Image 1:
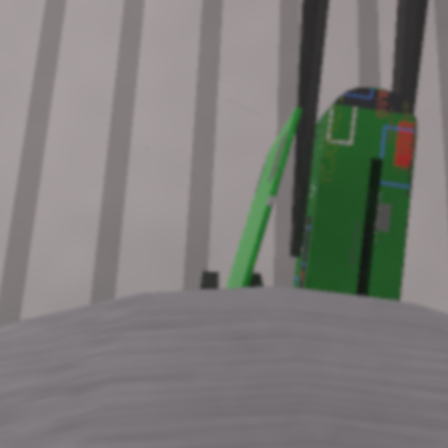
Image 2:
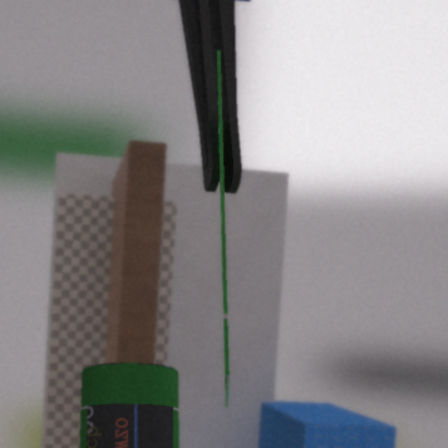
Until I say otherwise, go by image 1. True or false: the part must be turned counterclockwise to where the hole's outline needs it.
True
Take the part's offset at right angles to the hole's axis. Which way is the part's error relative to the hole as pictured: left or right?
Left
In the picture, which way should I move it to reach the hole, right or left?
right
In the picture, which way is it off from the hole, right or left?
left
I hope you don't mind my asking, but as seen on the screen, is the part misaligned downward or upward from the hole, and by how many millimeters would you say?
Upward, 1.9 mm
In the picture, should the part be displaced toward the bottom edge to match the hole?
Yes
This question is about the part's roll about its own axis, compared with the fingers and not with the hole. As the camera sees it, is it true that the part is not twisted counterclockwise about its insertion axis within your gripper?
Yes
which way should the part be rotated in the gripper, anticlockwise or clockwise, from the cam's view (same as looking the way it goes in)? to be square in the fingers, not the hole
anticlockwise
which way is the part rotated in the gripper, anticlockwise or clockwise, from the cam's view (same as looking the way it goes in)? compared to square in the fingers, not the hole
clockwise
